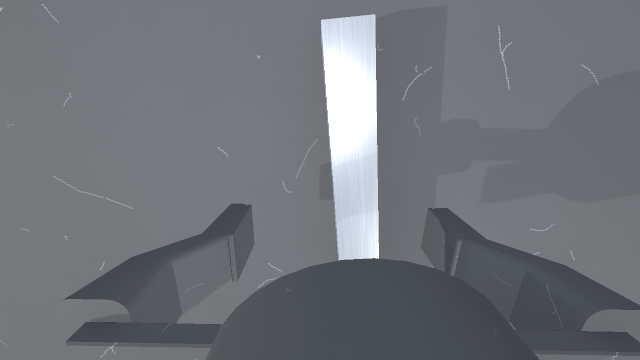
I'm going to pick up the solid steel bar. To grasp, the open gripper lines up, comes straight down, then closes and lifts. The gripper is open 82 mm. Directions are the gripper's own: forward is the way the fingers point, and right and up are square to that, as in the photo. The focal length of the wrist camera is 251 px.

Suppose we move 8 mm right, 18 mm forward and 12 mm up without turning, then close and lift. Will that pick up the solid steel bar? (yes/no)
yes
